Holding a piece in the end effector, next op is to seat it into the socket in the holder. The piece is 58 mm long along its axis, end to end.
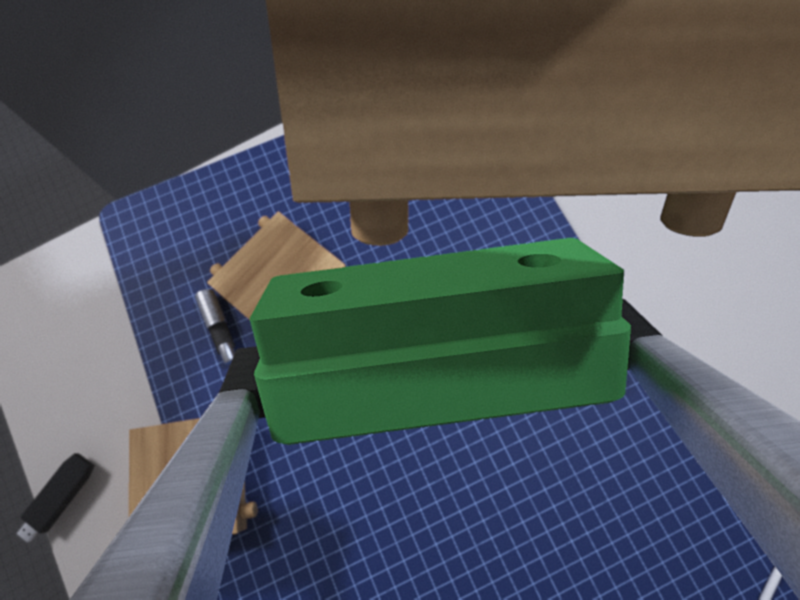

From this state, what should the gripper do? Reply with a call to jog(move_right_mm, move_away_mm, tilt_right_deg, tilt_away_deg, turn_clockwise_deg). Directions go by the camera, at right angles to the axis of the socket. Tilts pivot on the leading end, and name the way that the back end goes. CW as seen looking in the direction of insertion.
jog(-15.2, 19.4, -7, 9, -2)
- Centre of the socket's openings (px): (430, 274)
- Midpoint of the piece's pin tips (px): (535, 231)
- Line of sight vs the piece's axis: 66°
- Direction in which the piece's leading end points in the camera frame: [0.01, 0.83, 0.55]
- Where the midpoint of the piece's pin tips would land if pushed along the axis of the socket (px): (535, 317)
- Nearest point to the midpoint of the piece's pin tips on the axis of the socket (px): (424, 207)
